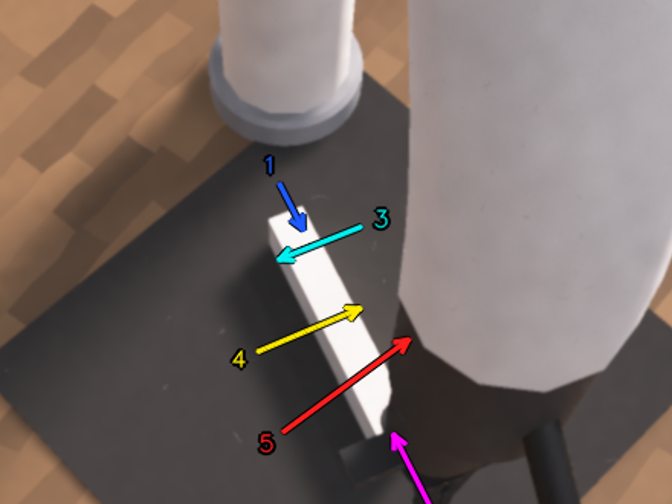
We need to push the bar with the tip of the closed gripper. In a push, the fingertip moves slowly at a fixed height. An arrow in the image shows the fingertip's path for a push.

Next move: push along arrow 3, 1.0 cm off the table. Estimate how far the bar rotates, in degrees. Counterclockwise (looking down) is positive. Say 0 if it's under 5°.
19
